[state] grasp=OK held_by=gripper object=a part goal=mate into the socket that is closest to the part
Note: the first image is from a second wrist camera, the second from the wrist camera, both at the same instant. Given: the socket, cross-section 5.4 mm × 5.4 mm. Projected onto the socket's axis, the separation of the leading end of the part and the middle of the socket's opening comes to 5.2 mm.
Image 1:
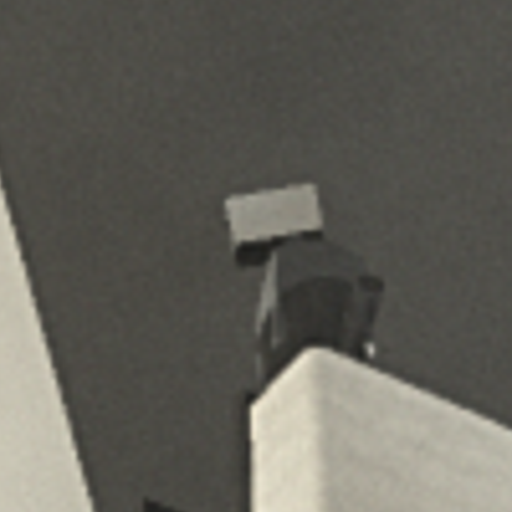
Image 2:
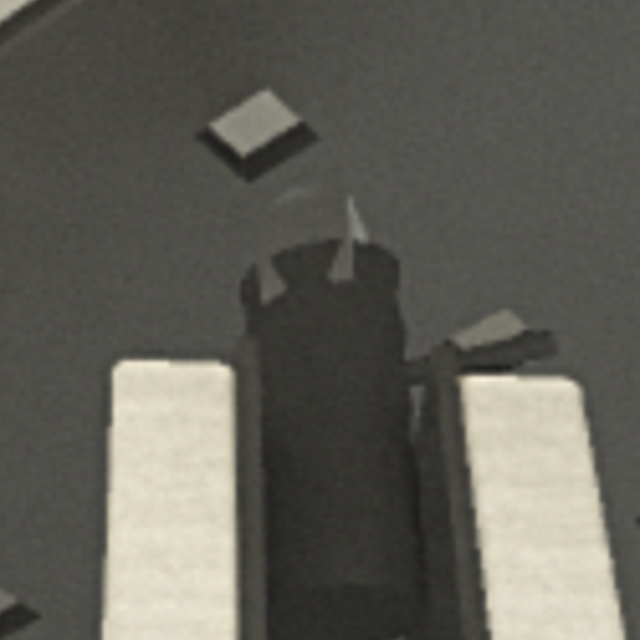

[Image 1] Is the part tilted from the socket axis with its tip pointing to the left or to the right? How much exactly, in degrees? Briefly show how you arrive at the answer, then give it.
Tip at [308, 250]
10 mm back along its center line: [316, 380]
If it were straight, that would be at [330, 369]
The difference has a component of 15.4 px to the left
At about 19.17 px/mm, that's 15.4 / 19.17 = 0.8 mm
Its rear end leans asin(0.8 / 10) = 5° that way, so its tip points to the right
Answer: 5 degrees right

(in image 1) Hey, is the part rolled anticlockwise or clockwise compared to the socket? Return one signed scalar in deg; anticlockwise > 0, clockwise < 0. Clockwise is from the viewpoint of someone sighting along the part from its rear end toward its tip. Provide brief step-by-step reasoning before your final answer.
Across its tip, its midline runs from [289, 248] to [326, 253]
Matched to the socket, that would run from [289, 253] to [326, 248]
So it's rolled about 19° clockwise
Answer: -19

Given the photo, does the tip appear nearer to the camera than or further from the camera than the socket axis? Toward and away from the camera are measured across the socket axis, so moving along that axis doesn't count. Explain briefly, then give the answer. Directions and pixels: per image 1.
Image 1: tip at [308, 250], socket at [275, 226]
Image 2: tip at [314, 196], socket at [257, 137]
Let g be the gap along the axis, d the offset away from image 1's camera, and s the offset to the right in image 1
s ≈ 1.6 mm
In image 1 it looks 1.6 mm out along the axis: 0.62 g + 0.78 d - 0.01 s = 1.6
In image 2 it looks 2.6 mm across the axis (right is positive): -0.87 d + 0.49 s = 2.6
Solving: g = 5.2 mm, d = -2.1 mm
Answer: nearer

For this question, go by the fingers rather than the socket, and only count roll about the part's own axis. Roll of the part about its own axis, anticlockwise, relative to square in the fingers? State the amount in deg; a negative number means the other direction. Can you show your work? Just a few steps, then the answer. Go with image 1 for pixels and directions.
Across its tip, its midline runs from [289, 248] to [326, 253]
Square in the fingers, that would run from [292, 243] to [323, 258]
So it's rolled about 22° anticlockwise
Answer: 22

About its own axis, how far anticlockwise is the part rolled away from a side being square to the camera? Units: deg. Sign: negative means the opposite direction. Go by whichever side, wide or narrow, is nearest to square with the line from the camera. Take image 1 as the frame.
-14
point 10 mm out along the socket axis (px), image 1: [294, 338]
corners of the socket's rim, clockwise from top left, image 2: [192, 136], [266, 89], [321, 139], [248, 184]
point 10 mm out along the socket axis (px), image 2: [278, 260]
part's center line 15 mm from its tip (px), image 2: [325, 395]
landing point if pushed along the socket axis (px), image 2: [301, 134]
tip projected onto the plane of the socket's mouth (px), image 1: [297, 195]

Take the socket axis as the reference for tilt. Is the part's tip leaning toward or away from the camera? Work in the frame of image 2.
It's leaning away from the camera.

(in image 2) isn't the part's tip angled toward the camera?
no
